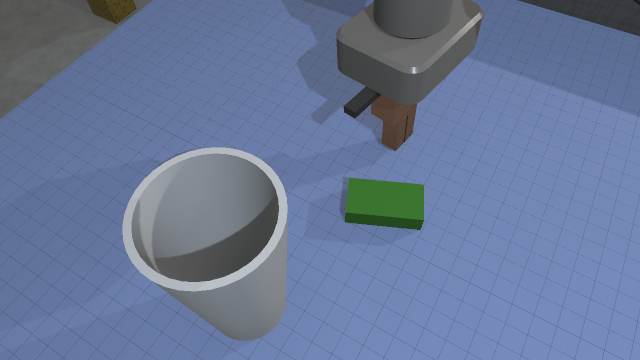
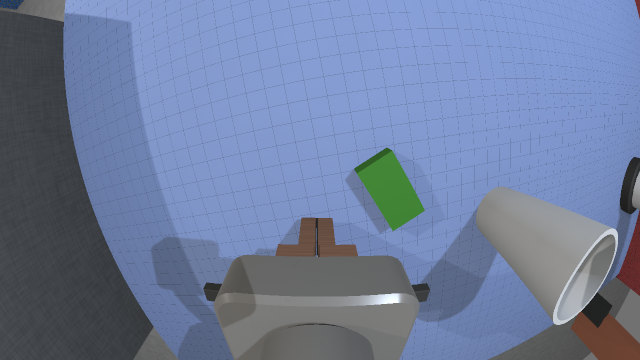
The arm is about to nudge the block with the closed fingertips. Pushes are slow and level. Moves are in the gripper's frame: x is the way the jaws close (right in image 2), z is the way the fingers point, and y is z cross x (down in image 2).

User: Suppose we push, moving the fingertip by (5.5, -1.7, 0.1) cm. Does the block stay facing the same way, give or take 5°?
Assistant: No.

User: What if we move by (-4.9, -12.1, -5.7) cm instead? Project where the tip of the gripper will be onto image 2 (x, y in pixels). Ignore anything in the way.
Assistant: (201, 28)

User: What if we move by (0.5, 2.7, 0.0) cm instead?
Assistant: (322, 256)
